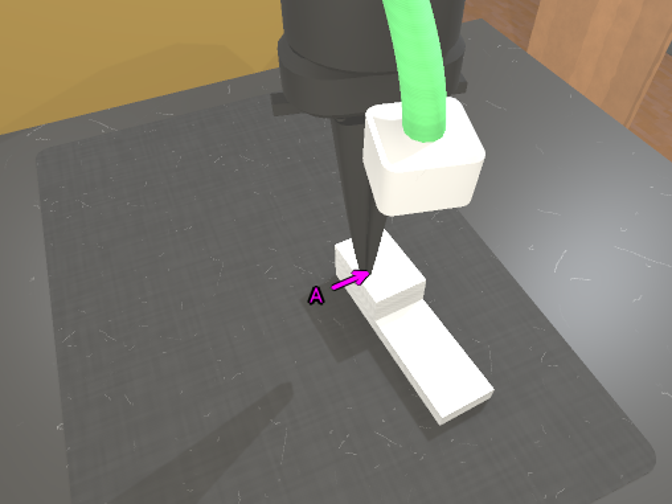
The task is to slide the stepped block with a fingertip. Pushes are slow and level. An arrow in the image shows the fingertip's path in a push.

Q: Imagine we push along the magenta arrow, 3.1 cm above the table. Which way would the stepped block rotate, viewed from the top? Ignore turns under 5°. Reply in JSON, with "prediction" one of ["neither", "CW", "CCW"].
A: {"prediction": "CW"}
